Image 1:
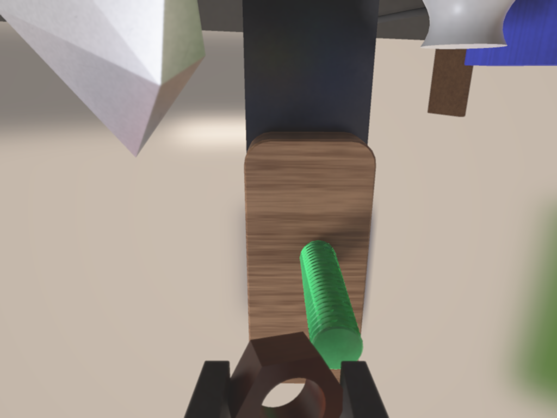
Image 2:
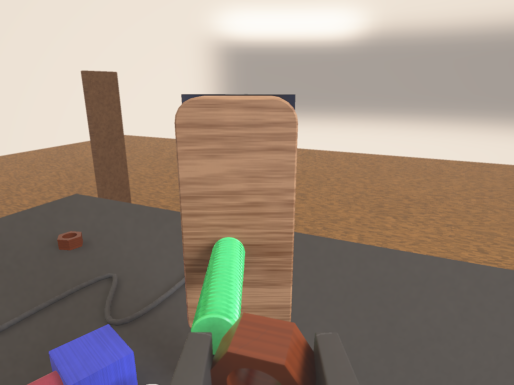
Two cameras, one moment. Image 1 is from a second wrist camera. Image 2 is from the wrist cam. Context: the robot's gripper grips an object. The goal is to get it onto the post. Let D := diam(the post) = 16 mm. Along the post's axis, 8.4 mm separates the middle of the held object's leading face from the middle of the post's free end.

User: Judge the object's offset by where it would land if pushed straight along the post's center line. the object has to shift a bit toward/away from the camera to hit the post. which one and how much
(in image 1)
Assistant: toward, 1.0 mm
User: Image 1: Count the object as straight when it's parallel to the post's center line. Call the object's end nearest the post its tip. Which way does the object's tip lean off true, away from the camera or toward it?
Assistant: Away
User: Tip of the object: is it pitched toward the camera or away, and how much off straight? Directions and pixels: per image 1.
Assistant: Away, 9°
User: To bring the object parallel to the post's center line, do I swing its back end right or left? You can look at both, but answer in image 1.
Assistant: Left
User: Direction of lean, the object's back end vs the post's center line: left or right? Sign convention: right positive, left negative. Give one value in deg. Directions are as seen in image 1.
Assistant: 17
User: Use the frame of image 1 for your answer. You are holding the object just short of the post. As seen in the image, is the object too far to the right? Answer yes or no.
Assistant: No
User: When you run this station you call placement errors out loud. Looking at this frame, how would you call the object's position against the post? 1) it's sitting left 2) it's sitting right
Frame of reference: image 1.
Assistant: 1
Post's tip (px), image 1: [337, 349]
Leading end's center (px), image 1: [277, 378]
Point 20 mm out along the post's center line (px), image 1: [349, 405]
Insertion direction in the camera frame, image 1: [0.00, -0.34, 0.94]
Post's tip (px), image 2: [214, 336]
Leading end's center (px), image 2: [269, 347]
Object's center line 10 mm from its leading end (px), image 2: [260, 377]
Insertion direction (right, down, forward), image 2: [0.00, -0.30, 0.96]
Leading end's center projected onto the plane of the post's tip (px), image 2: [268, 328]
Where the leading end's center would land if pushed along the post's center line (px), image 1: [278, 357]
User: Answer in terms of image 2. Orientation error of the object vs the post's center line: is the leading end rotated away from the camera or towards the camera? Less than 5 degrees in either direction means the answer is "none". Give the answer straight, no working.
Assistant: Towards
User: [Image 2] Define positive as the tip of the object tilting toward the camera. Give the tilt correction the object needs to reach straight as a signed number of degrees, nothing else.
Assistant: -12
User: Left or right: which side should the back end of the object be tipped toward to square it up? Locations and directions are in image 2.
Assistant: Right
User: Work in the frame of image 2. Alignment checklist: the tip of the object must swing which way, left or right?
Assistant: left
